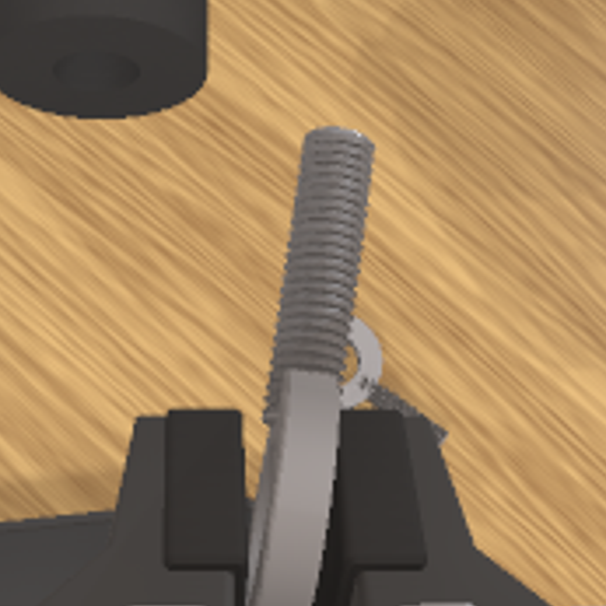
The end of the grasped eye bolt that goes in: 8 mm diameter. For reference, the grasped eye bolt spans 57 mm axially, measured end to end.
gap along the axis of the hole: 0.7 mm
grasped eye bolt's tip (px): (339, 142)
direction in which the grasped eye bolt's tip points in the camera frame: [0.16, -0.97, 0.18]
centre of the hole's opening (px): (96, 71)
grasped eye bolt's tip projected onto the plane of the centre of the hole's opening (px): (339, 136)
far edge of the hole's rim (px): (100, 91)

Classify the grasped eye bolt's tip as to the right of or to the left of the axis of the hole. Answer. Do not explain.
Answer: right
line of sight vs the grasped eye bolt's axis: 63.7 degrees
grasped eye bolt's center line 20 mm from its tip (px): (314, 317)
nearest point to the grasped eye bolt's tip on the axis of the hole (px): (95, 78)

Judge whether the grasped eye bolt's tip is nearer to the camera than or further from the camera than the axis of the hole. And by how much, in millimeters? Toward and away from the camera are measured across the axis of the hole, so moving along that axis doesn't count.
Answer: 14.9 mm further

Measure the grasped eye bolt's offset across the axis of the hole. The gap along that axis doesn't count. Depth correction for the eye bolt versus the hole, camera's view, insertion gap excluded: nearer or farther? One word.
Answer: nearer
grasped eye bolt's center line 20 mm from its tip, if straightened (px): (345, 321)

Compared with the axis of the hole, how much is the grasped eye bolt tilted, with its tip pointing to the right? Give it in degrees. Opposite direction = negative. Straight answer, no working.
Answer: 9.1

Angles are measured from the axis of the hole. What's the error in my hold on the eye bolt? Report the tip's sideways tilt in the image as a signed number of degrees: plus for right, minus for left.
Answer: 9.1°

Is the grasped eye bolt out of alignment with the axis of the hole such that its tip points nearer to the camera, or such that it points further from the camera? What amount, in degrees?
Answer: 1.2 degrees further
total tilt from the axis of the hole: 9.2 degrees
